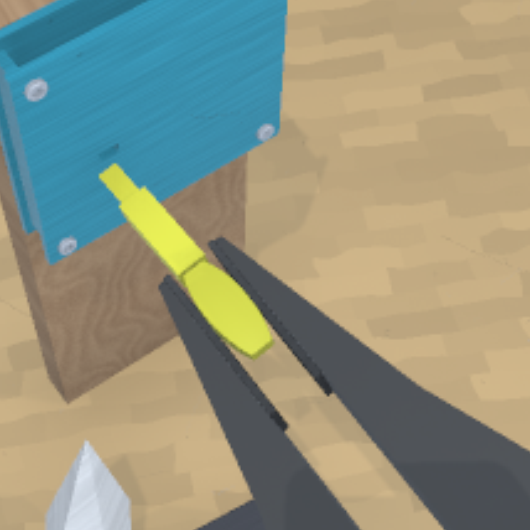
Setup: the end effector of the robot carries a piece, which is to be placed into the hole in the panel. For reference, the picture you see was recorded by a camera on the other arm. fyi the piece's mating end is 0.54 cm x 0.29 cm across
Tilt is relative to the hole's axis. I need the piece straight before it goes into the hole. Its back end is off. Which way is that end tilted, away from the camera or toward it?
Toward the camera.

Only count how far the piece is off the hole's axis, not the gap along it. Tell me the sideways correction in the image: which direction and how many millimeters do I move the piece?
Right, 3 mm
